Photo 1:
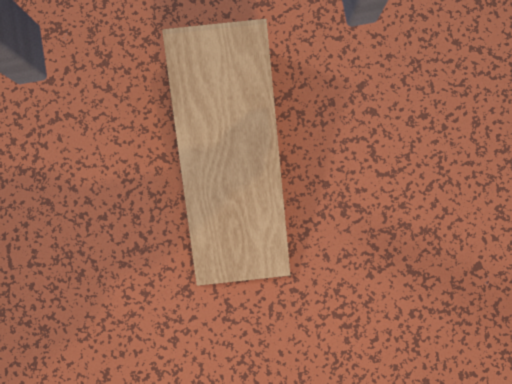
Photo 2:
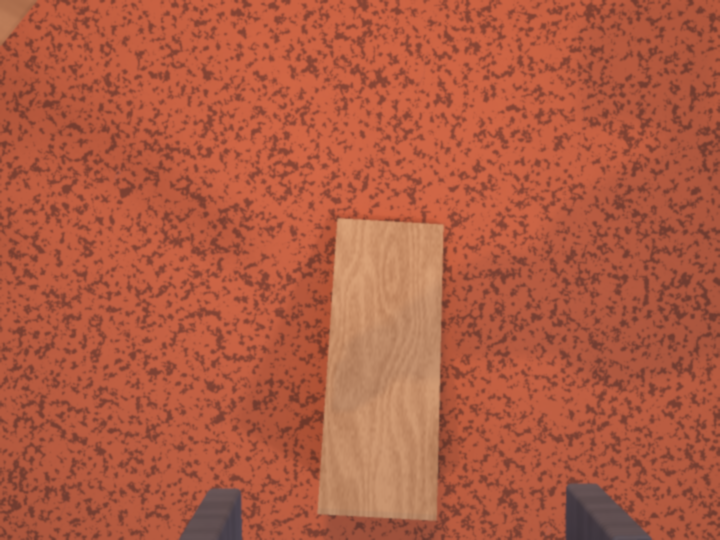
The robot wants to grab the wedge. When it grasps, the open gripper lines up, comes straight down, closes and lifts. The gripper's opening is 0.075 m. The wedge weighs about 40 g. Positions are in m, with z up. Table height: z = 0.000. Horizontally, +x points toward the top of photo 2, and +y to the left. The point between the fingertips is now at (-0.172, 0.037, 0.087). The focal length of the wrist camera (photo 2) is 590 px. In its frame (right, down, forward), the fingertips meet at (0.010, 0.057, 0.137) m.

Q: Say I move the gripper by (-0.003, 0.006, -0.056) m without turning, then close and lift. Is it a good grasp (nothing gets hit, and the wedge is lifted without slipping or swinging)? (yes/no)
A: no

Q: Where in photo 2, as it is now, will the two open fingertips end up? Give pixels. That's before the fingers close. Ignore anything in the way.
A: (257, 449) and (486, 445)
